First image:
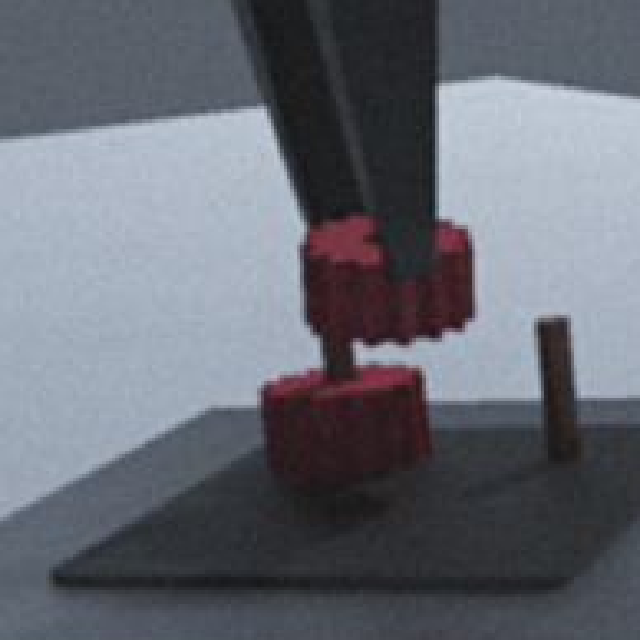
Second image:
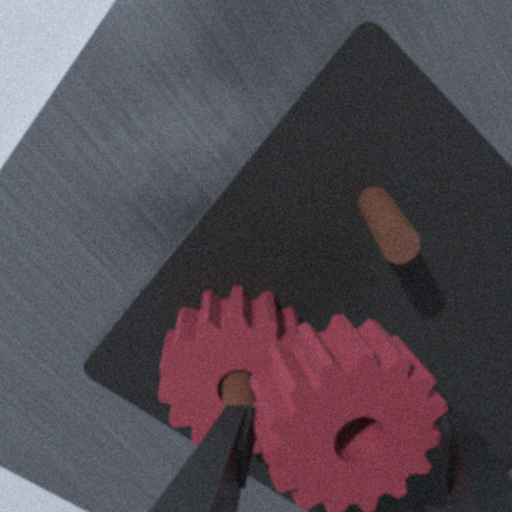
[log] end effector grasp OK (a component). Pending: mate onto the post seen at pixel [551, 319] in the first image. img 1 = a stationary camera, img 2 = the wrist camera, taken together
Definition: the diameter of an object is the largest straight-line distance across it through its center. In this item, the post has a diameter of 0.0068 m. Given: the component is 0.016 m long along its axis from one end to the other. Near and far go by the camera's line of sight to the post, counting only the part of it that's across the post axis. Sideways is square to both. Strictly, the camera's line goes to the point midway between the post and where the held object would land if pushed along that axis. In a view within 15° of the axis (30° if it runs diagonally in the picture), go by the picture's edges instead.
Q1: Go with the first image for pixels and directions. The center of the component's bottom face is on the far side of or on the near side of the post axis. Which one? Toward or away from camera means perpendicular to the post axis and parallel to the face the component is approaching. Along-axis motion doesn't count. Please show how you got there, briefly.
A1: The first image: leading end at (389, 319), post at (551, 319)
The second image: leading end at (332, 395), post at (400, 244)
Let g be the gap along the axis, d the offset away from the first image's camera, and s the offset to the right in the first image
s ≈ -29.7 mm
In the first image it looks 2.9 mm out along the axis: 0.98 g + 0.18 d + 0.01 s = 2.9
In the second image it looks 15.9 mm out along the axis: 0.38 g - 0.76 d - 0.53 s = 15.9
Solving: g = 3.0 mm, d = 1.3 mm
Answer: Far side
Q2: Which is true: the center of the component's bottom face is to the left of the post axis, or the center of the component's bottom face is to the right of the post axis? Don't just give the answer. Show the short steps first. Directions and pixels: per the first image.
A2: Leading end at (389, 319), post at (551, 319)
Gap along the axis ≈ 2.9 mm
Pushed straight on, it lands at (391, 334)
Its miss has a component of 161.1 px left
Scale that way ≈ 5.42 px/mm
Offset = 161.1 / 5.42 = 29.7 mm
Answer: Left
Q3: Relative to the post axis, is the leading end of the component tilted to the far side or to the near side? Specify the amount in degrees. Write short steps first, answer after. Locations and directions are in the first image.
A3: If it were straight, the component would be seen about 80° from end-on
It's seen about 71° from end-on
Its back end leans 80 - 71 = 9° to the near side, so its leading end points to the far side
Answer: Far side, 9°
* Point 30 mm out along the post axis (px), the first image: (536, 156)
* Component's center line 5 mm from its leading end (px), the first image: (388, 293)
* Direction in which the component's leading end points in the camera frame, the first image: [0.03, 0.94, 0.34]
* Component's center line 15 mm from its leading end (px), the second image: (358, 438)
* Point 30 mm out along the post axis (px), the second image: (446, 316)
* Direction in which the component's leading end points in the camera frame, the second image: [-0.30, -0.48, 0.82]
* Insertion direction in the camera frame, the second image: [-0.14, -0.50, 0.85]
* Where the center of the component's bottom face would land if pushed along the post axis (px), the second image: (330, 387)
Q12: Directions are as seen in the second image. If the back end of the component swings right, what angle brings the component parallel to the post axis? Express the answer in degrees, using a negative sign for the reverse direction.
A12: -9
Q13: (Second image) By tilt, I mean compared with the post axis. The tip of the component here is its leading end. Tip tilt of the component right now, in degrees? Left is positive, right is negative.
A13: +9°
